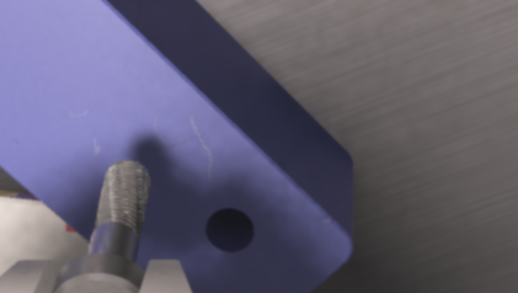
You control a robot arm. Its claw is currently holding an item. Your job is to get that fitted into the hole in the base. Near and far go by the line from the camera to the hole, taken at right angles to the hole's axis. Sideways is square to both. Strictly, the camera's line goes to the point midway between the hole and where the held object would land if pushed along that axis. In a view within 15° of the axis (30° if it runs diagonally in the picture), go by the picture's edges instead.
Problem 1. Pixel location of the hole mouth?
[230, 230]
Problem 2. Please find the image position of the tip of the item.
[128, 177]
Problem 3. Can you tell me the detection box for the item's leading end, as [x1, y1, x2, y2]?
[106, 158, 149, 195]
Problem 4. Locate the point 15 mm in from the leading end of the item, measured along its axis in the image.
[116, 237]
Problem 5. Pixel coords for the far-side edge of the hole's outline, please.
[222, 250]
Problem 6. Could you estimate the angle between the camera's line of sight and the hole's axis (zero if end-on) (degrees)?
25
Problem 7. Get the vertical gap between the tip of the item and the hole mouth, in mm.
13.8
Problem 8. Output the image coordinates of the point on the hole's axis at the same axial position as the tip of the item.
[220, 270]
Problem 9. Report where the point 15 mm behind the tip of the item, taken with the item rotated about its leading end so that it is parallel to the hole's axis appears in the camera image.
[106, 222]
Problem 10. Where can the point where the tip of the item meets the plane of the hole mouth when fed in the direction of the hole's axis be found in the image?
[145, 142]
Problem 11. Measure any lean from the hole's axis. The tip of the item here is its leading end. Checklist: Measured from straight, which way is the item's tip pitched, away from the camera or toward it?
The tip is pitched 6° toward the camera.
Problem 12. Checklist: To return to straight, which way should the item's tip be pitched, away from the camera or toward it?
The tip should be pitched 6° away from the camera.
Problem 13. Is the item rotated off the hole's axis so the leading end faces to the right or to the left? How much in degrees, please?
6 degrees left
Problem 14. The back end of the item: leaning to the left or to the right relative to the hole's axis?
right
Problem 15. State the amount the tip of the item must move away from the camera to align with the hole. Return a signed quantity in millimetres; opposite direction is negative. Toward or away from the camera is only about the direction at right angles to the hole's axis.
8.9
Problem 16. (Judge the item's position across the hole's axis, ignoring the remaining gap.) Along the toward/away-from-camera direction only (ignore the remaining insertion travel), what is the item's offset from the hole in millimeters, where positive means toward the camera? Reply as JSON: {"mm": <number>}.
{"mm": 8.9}
